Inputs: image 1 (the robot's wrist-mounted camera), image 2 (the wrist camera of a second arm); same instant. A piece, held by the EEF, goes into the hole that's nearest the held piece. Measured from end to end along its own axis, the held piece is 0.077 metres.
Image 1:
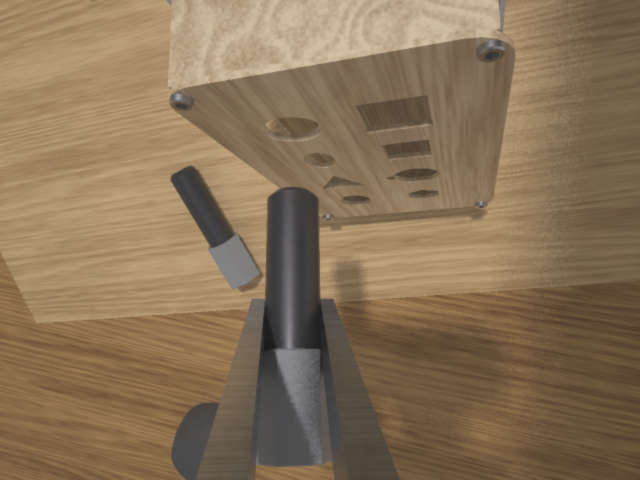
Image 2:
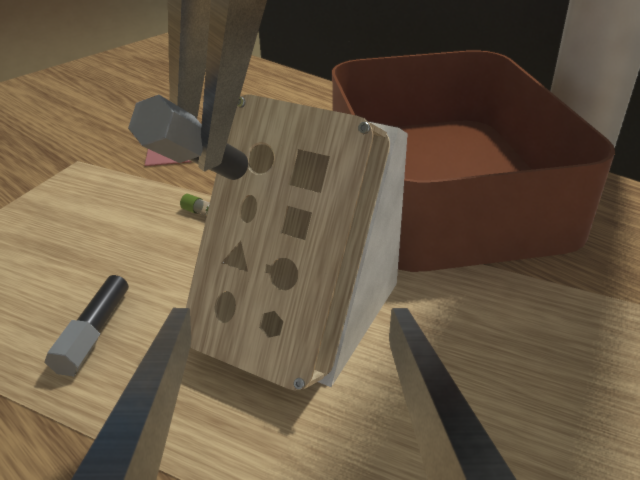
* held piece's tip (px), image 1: (293, 195)
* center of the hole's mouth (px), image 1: (292, 130)
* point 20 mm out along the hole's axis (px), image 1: (292, 193)
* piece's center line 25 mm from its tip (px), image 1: (292, 272)
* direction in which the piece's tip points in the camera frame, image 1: [-0.01, -0.95, 0.32]
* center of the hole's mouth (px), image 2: (260, 158)
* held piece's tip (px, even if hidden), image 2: (236, 166)
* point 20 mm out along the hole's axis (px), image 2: (241, 153)
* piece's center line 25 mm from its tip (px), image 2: (212, 153)
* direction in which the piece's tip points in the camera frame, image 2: [0.32, 0.12, 0.94]
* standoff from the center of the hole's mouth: 1.8 cm
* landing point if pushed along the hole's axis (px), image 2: (253, 169)
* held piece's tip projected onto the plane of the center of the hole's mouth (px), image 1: (292, 139)
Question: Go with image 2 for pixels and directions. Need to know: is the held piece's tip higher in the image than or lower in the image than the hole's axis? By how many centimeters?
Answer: 0.7 cm lower
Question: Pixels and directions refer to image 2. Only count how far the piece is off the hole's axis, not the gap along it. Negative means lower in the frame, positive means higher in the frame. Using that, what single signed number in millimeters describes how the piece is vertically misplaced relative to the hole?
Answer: -7 mm
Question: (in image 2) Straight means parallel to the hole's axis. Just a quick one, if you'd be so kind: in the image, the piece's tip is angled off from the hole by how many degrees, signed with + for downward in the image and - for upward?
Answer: +8°
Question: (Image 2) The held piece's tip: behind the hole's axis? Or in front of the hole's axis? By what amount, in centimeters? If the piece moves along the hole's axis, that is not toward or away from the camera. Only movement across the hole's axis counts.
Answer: 0.2 cm behind
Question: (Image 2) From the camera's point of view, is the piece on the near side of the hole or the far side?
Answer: The far side.
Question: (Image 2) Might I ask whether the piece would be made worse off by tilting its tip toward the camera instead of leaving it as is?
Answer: No
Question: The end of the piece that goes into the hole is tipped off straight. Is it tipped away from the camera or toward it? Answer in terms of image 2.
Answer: away
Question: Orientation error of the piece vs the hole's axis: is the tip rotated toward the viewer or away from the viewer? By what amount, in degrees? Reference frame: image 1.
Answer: 8° away
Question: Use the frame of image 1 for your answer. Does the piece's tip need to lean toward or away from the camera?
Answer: It needs to lean toward the camera.
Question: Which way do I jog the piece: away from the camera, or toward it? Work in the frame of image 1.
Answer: toward
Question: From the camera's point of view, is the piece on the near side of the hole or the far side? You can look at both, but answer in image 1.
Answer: The far side.
